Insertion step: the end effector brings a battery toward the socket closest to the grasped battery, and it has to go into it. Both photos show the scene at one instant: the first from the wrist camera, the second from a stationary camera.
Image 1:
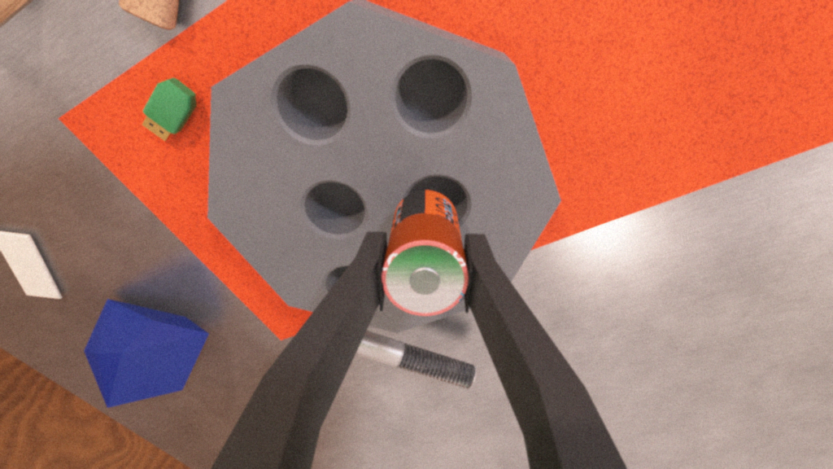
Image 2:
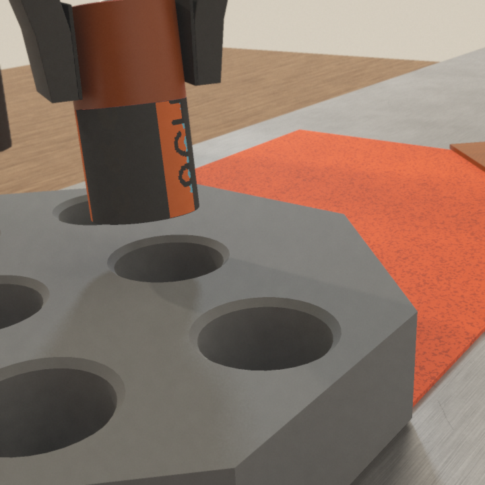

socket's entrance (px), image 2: (168, 256)

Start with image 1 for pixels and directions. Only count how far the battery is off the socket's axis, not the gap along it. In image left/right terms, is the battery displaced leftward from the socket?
Yes

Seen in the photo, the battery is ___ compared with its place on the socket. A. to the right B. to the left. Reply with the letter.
B
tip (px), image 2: (145, 213)
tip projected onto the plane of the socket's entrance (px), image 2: (150, 260)
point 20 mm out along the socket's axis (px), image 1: (437, 225)
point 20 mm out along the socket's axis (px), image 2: (163, 196)
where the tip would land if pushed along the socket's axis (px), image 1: (425, 205)
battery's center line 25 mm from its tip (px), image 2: (134, 130)
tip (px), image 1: (425, 220)
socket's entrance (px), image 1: (436, 206)
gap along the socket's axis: 15.5 mm

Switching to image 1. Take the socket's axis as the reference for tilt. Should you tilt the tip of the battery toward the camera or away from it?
toward

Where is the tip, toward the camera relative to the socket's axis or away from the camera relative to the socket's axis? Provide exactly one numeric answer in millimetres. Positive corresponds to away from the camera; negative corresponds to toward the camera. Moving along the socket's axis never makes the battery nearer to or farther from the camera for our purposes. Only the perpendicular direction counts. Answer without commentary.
-0.4

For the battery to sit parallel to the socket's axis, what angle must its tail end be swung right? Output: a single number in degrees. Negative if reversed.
-1

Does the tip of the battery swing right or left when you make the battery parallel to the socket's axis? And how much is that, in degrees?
1° right
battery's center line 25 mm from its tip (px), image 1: (425, 240)

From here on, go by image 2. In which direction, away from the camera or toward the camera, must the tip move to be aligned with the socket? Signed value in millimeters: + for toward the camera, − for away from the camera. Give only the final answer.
-1.5
